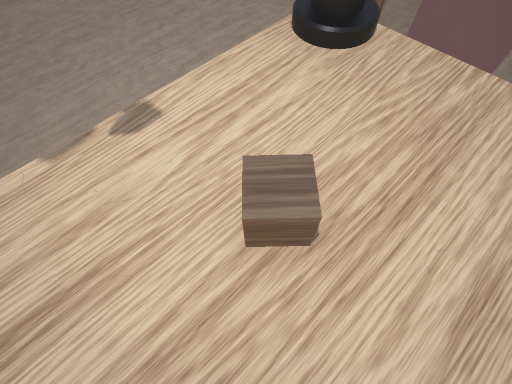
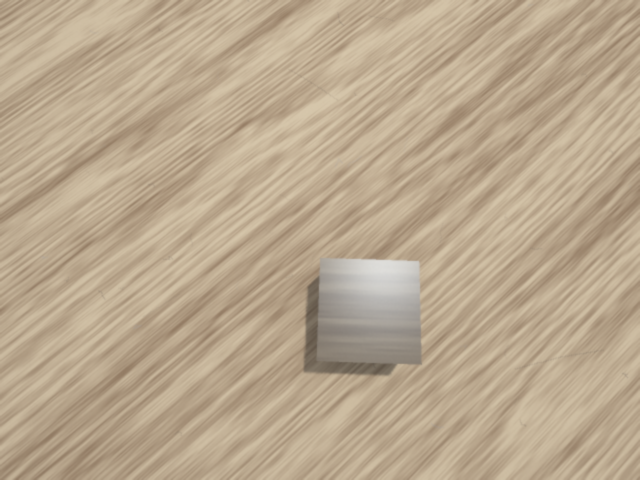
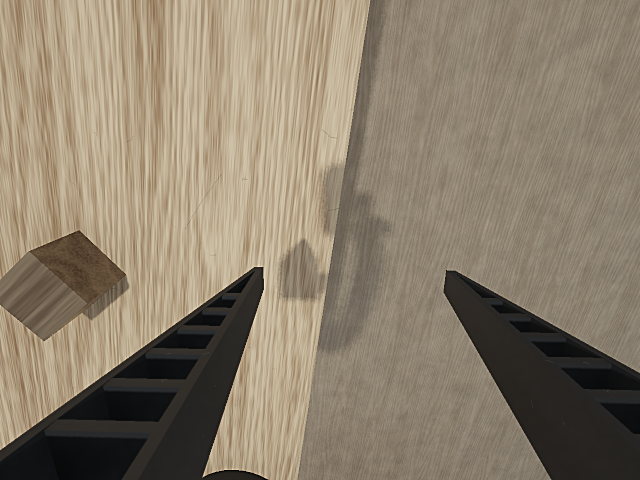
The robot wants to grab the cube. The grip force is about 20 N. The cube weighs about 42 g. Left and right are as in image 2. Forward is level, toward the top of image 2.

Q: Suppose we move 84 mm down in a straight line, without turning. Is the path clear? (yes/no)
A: yes
